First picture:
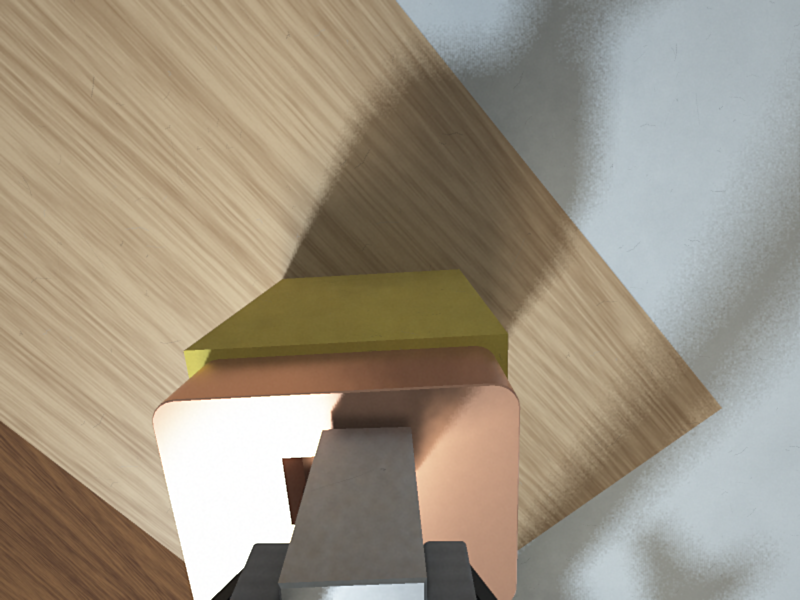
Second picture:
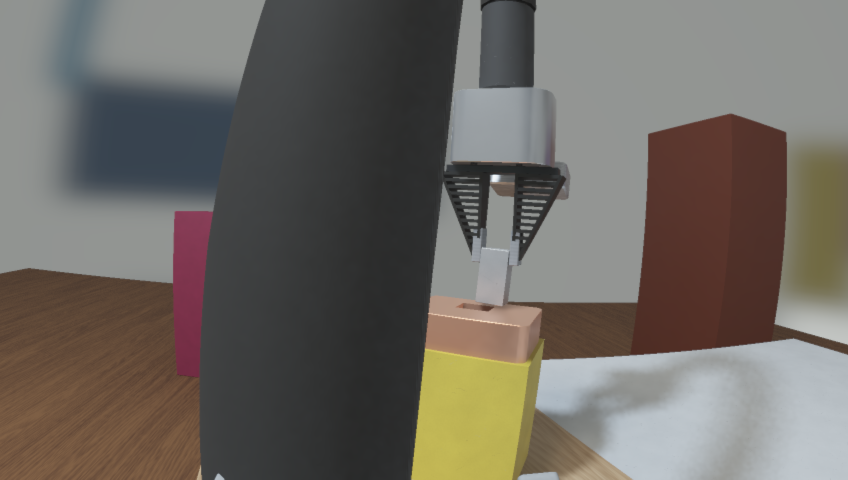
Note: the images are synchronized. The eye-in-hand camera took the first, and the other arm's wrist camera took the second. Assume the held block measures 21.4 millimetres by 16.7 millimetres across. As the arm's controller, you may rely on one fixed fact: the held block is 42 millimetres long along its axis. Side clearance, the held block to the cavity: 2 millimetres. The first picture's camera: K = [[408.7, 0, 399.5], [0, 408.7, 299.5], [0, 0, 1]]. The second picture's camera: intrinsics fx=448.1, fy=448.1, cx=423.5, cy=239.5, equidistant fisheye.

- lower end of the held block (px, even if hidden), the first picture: (367, 457)
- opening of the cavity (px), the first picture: (334, 489)
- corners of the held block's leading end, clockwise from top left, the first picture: (324, 430), (408, 427), (409, 483), (327, 486)
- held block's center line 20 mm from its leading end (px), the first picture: (363, 518)
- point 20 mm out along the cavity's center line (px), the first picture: (320, 556)
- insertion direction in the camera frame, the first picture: [0.00, -0.25, 0.97]
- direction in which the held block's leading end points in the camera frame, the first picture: [-0.03, -0.23, 0.97]
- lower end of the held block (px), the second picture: (491, 302)
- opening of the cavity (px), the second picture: (475, 307)
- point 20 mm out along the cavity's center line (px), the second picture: (477, 280)
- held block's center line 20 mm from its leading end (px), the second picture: (494, 277)
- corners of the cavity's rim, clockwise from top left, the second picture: (455, 307), (463, 302), (495, 306), (488, 311)
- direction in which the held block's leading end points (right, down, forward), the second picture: [-0.10, 0.99, 0.05]
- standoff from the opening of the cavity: 3 mm
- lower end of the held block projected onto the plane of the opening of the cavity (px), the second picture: (491, 306)
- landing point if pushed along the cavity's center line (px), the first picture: (368, 450)

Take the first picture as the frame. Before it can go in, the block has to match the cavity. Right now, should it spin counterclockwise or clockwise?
counterclockwise

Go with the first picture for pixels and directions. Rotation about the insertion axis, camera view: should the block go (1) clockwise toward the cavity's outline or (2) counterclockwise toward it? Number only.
2

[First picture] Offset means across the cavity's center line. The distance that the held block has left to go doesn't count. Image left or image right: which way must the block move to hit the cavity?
Image left

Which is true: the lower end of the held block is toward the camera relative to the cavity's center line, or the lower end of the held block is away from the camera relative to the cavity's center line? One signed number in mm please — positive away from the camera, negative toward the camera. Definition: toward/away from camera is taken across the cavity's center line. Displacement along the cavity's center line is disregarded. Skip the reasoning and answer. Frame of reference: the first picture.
-13

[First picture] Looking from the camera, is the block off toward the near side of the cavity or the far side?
Near side

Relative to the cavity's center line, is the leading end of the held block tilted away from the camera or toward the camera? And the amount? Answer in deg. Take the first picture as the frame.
away, 1 degree

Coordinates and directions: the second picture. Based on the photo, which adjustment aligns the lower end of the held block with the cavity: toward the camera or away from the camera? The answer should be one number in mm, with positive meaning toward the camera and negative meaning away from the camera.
8

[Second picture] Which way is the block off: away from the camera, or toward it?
away
